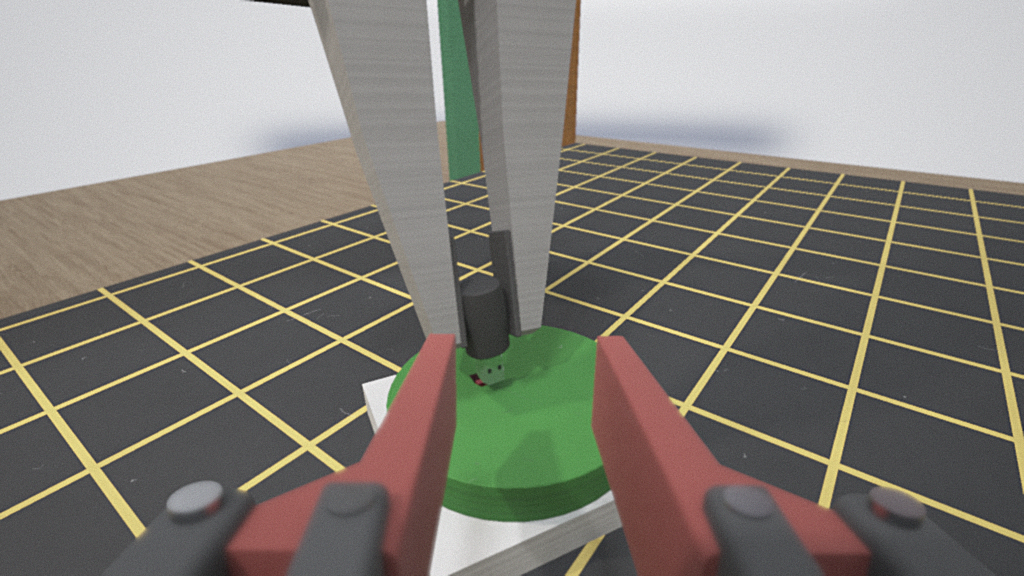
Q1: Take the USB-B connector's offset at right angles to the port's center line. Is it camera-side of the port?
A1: Yes.

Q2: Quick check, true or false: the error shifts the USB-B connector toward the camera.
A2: True

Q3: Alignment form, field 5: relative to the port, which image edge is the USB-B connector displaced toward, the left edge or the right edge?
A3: Right edge

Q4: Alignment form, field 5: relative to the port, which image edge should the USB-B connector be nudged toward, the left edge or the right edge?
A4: Left edge

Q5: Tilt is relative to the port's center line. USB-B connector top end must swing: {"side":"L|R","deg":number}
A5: {"side":"R","deg":5}

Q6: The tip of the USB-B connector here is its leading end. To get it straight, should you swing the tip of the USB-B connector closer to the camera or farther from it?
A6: closer

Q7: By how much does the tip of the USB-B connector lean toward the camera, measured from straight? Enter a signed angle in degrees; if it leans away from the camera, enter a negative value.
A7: -2°
